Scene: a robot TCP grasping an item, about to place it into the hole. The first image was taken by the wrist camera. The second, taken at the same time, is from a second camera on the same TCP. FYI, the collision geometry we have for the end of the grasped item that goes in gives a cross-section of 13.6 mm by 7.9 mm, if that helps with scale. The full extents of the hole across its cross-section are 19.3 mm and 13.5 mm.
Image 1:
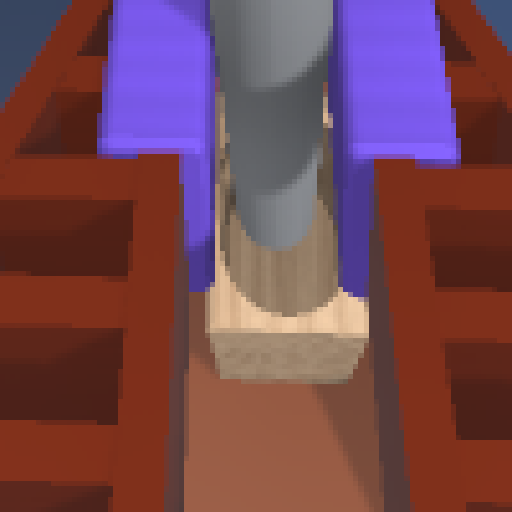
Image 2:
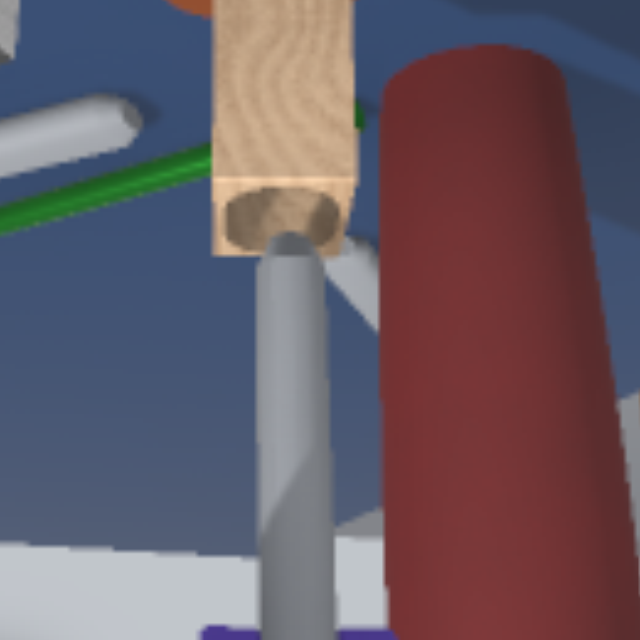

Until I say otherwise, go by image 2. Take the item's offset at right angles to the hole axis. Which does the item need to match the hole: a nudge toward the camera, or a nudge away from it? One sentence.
It needs a nudge toward the camera.
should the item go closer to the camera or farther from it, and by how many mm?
closer to the camera, 2 mm
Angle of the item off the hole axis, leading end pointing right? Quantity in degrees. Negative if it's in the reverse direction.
0
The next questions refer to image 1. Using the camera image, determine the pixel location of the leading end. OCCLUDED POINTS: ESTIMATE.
[274, 180]
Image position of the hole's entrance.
[284, 205]
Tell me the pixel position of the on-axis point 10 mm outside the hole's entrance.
[285, 184]
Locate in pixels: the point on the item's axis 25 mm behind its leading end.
[273, 114]
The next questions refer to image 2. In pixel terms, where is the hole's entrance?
[280, 222]
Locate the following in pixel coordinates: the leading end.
[288, 246]
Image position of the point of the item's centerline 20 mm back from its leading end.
[292, 408]
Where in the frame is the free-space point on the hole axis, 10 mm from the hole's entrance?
[281, 301]
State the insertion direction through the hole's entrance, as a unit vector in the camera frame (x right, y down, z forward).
[0.02, -0.93, 0.36]
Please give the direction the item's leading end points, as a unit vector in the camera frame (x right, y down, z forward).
[0.01, -0.93, 0.36]
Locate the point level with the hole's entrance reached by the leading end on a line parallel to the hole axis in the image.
[288, 229]
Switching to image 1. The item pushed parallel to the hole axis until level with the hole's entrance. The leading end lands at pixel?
[274, 185]
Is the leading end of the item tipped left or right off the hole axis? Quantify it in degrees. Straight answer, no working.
0 degrees
